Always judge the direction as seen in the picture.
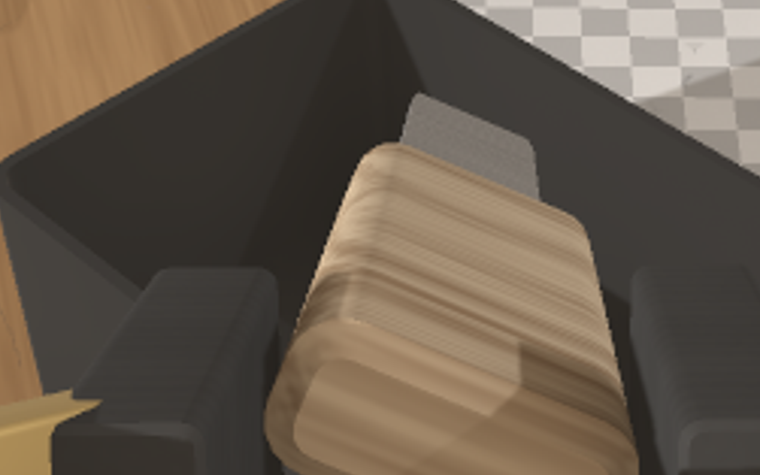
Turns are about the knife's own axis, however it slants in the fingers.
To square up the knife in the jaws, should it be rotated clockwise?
no
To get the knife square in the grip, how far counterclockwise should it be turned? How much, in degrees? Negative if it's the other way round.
+24
